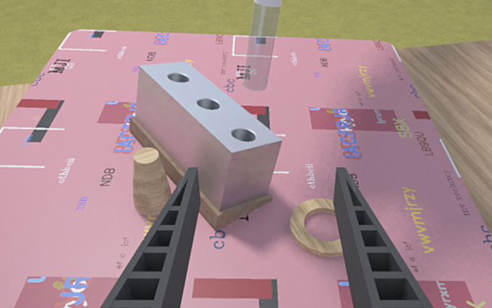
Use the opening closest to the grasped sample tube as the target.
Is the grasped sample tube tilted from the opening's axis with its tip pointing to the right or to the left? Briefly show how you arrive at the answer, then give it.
Tip at (254, 86)
30 mm back along its center line: (263, 31)
If it were straight, that would be at (266, 32)
The difference has a component of 3.7 px to the left
At about 2.02 px/mm, that's 3.7 / 2.02 = 1.8 mm
Its back end leans asin(1.8 / 30) = 3° that way, so its tip points to the right
Answer: right
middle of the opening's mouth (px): (243, 134)
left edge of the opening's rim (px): (231, 131)
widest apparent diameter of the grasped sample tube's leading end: 22 px
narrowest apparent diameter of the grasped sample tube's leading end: 9 px
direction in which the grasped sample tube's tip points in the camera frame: [-0.16, 0.85, 0.50]
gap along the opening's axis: 30.2 mm
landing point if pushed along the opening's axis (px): (243, 134)
